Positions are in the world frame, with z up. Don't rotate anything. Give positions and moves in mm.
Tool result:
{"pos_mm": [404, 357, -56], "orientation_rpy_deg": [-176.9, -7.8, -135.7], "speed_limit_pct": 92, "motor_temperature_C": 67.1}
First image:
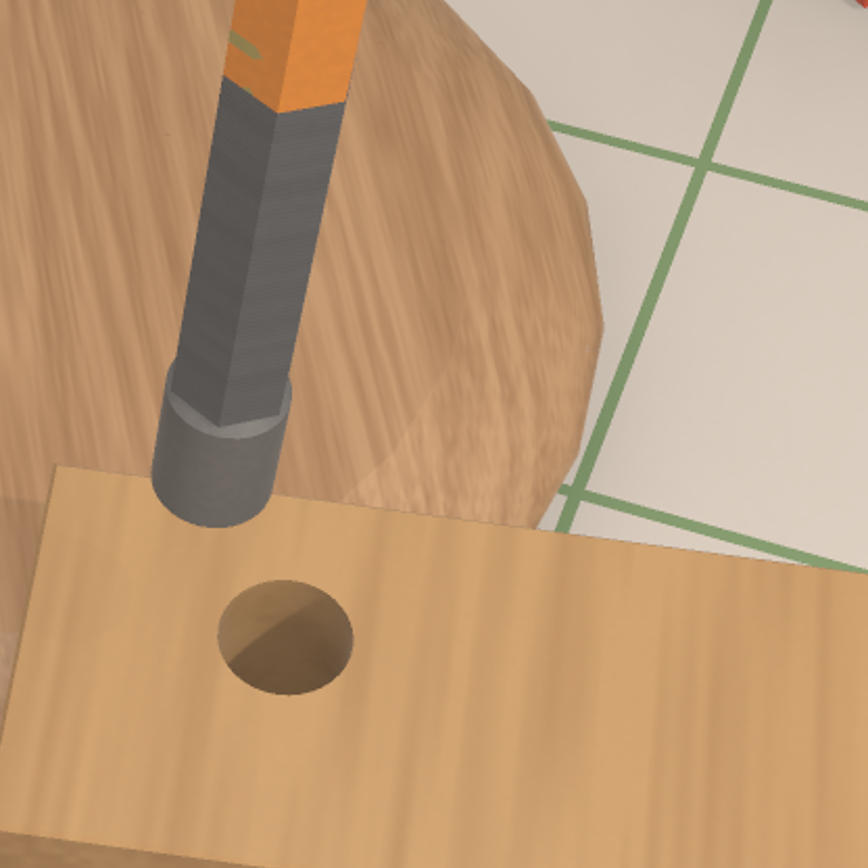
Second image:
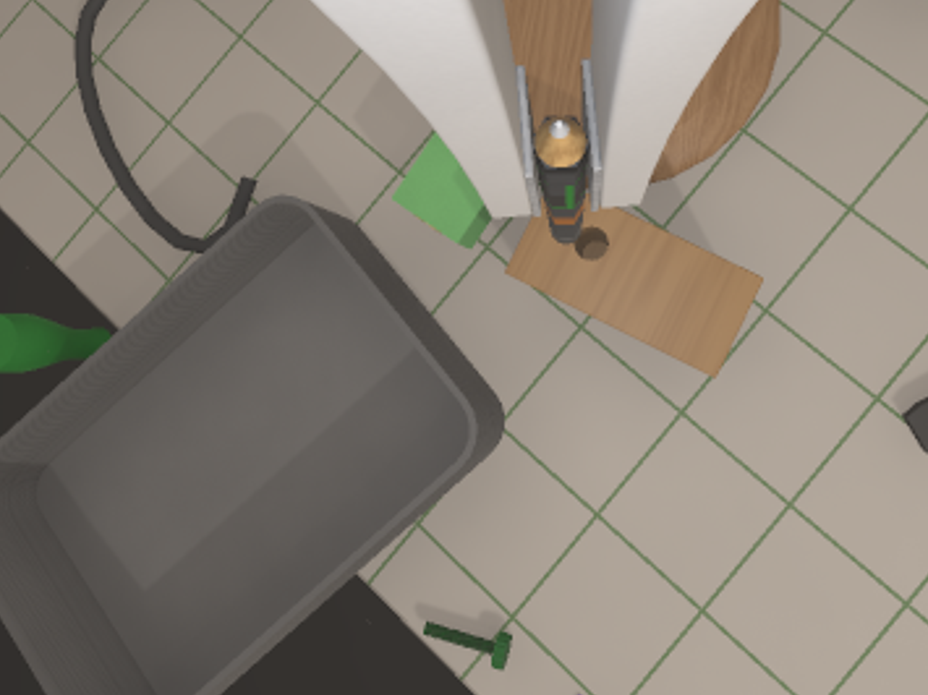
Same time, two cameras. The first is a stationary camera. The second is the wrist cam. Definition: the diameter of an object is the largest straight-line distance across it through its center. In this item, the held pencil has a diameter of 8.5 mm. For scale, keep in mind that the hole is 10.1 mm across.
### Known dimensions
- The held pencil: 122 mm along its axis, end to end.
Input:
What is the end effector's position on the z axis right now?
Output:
-56 mm
